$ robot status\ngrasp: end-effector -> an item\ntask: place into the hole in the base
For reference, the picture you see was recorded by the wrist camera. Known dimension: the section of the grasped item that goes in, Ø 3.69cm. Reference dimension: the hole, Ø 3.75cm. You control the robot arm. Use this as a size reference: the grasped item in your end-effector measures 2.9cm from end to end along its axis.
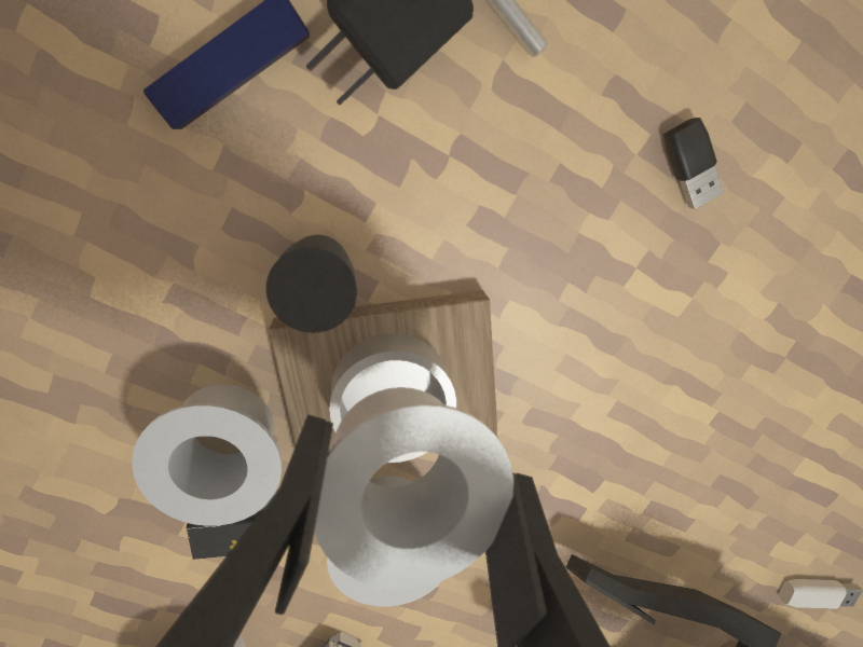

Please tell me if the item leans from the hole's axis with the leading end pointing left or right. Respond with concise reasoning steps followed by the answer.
Leading end at [396, 446]
20 mm back along its center line: [409, 482]
If it were straight, that would be at [402, 489]
The difference has a component of 8.1 px right
At about 3.9 px/mm, that's 8.1 / 3.9 = 2.1 mm
Its rear end leans asin(2.1 / 20) = 6° that way, so its leading end points left
Answer: left

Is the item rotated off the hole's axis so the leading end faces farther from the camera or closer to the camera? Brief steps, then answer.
Leading end at [396, 446]
20 mm back along its center line: [409, 482]
If it were straight, that would be at [402, 489]
The difference has a component of 5.7 px closer to the camera
At about 3.2 px/mm, that's 5.7 / 3.2 = 1.8 mm
Its rear end leans asin(1.8 / 20) = 5° that way, so its leading end points farther from the camera
Answer: farther

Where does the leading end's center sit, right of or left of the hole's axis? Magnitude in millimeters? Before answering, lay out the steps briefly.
Leading end at [396, 446], hole at [393, 409]
Gap along the axis ≈ 32.1 mm
Pushed straight in, it lands at [390, 394]
Its miss has a component of 1.5 px left
Scale that way ≈ 2.88 px/mm
Offset = 1.5 / 2.88 = 0.5 mm
Answer: left, 0.5 mm

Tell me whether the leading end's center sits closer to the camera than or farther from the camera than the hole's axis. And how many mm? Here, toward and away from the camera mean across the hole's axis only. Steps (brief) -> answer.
Leading end at [396, 446], hole at [393, 409]
Gap along the axis ≈ 32.1 mm
Pushed straight in, it lands at [390, 394]
Its miss has a component of 15.0 px closer to the camera
Scale that way ≈ 2.53 px/mm
Offset = 15.0 / 2.53 = 5.9 mm
Answer: closer, 5.9 mm
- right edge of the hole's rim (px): [446, 401]
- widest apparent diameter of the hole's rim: 107 px
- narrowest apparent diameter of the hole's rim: 93 px
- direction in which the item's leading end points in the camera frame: [-0.22, -0.26, 0.94]
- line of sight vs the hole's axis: 30 deg
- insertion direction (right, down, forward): [-0.12, -0.36, 0.92]
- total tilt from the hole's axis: 8 deg
